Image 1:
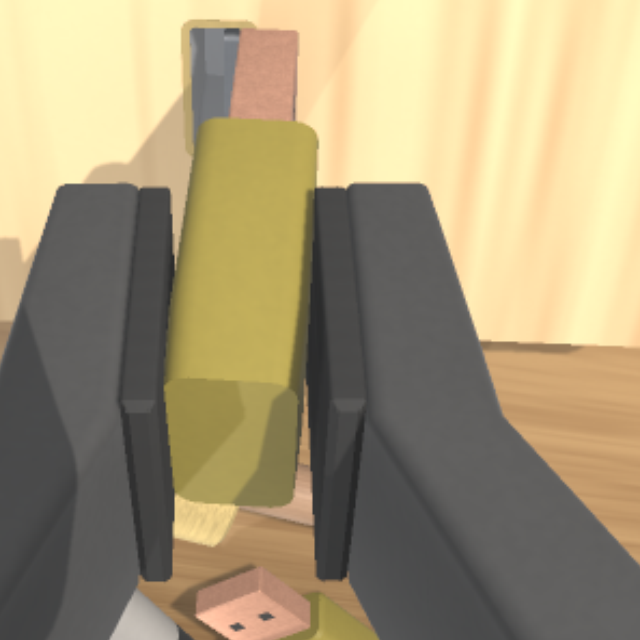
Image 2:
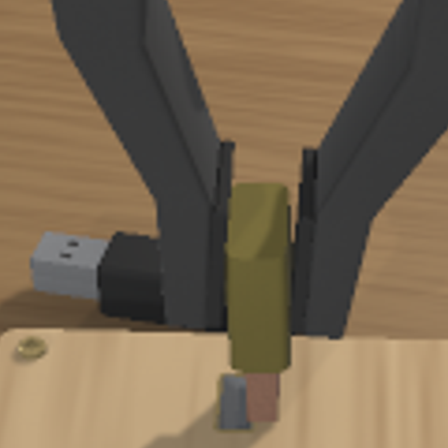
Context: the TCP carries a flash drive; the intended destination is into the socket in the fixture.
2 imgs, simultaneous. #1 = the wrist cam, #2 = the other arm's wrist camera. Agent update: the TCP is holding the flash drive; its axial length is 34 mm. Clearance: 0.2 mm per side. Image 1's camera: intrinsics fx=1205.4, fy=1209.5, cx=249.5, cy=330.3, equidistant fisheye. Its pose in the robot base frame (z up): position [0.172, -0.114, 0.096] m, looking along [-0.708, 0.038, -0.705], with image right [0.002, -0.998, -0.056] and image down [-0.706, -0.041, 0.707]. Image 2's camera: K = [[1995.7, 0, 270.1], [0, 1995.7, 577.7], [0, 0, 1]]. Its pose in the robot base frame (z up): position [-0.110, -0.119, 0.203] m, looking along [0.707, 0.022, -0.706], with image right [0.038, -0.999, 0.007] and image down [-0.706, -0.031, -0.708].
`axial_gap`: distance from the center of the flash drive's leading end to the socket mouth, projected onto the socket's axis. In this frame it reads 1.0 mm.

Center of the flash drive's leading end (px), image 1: (269, 85)
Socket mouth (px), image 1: (220, 92)
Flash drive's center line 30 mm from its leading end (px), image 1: (237, 395)
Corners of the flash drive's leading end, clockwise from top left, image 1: (240, 26), (298, 28), (295, 140), (242, 137)
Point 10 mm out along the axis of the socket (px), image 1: (211, 165)
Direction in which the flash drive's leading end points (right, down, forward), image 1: [0.08, -0.80, 0.60]
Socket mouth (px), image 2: (236, 402)
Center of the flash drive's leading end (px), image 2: (264, 392)
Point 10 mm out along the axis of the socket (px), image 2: (236, 349)
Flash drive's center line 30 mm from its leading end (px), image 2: (258, 241)
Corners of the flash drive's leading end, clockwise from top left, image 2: (250, 362), (280, 362), (278, 422), (247, 422)
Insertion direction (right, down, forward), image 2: [-0.01, 0.71, 0.71]
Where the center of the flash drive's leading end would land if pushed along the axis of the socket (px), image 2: (264, 397)
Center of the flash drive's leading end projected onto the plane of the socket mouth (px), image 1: (269, 78)
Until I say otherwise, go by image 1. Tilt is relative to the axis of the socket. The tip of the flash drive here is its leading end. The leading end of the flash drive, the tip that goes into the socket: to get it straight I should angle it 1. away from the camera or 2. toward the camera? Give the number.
1
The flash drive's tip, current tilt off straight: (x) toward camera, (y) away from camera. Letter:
x
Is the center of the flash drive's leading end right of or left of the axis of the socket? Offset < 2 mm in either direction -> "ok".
Right
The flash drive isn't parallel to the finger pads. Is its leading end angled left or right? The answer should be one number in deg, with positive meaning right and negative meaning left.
+4.9
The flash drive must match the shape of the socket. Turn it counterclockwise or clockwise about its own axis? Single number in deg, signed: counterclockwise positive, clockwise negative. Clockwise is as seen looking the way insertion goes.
0.0
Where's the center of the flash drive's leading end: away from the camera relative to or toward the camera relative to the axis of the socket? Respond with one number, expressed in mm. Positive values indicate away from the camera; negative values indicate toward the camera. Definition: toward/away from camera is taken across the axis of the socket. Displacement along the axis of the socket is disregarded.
-1.8
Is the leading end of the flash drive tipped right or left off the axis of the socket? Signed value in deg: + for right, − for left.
+0.7
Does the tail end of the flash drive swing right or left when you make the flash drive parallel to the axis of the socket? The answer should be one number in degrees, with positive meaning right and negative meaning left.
+0.7
